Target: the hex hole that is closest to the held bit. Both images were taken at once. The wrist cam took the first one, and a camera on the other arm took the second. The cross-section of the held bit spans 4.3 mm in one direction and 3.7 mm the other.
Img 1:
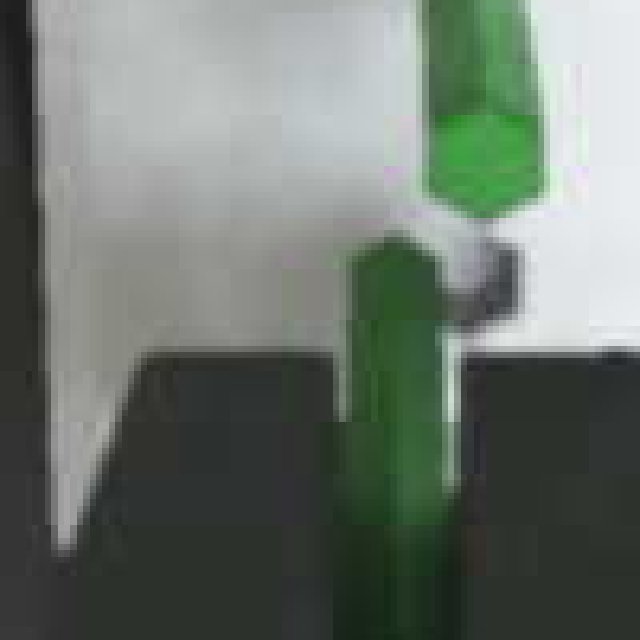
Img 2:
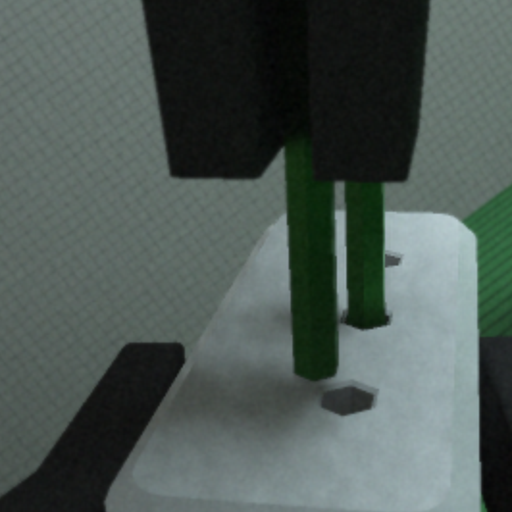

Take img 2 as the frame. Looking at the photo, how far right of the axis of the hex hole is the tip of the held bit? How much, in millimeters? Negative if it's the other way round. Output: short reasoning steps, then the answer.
Tip at (316, 370), hex hole at (347, 397)
Gap along the axis ≈ 1.8 mm
Pushed straight in, it lands at (317, 388)
Its miss has a component of 29.6 px left
Scale that way ≈ 11.3 px/mm
Offset = 29.6 / 11.3 = 2.6 mm
=> -2.6
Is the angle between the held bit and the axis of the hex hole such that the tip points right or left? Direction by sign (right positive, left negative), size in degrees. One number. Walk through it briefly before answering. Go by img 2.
Tip at (316, 370)
30 mm back along its center line: (304, 31)
If it were straight, that would be at (304, 31)
The difference has a component of 0.0 px left
At about 12.79 px/mm, that's 0.0 / 12.79 = 0.0 mm
Its tail end leans asin(0.0 / 30) = 0° that way
=> 0
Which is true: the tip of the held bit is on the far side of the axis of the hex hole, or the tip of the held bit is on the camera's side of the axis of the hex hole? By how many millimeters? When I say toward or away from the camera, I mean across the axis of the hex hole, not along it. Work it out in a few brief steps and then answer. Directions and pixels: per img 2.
Img 2: tip at (316, 370), hex hole at (347, 397)
Img 1: tip at (395, 278), hex hole at (464, 285)
Let g be the gap along the axis, d the offset away from img 2's camera, and s the offset to the right in img 2
s ≈ -2.6 mm
In img 2 it looks 2.3 mm out along the axis: 0.85 g + 0.52 d + 0.01 s = 2.3
In img 1 it looks -0.4 mm out along the axis: 0.39 g - 0.92 d - 0.1 s = -0.4
Solving: g = 1.8 mm, d = 1.5 mm
=> 1.5 mm to the far side
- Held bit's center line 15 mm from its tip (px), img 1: (397, 442)
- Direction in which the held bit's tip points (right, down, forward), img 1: [0.00, -0.23, 0.97]
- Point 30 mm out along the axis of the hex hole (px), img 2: (339, 57)
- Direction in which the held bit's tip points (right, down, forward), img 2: [0.02, 0.95, 0.31]
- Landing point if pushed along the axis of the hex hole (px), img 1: (395, 261)
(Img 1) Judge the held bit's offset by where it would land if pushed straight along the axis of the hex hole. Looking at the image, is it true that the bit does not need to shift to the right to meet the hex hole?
No
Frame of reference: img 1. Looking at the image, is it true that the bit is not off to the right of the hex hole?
Yes
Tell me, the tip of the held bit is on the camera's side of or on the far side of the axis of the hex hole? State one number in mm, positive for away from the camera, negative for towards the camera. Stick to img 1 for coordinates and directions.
-1.2
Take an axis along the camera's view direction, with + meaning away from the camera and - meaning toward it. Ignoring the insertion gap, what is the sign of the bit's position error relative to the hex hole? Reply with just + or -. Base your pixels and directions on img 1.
-
